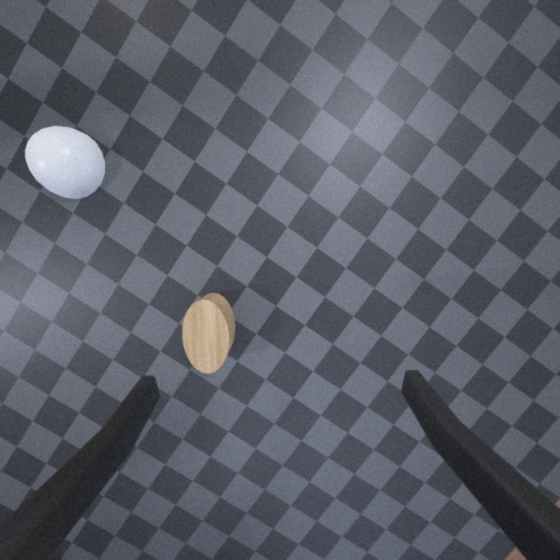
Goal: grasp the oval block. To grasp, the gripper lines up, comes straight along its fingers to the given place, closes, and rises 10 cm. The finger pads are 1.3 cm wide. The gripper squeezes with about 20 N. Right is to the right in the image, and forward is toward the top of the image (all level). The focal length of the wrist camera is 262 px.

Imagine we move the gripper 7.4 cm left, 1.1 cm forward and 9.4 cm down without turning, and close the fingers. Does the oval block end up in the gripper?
No

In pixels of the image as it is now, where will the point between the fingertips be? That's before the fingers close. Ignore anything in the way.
(183, 308)

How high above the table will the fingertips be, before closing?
3.2 cm
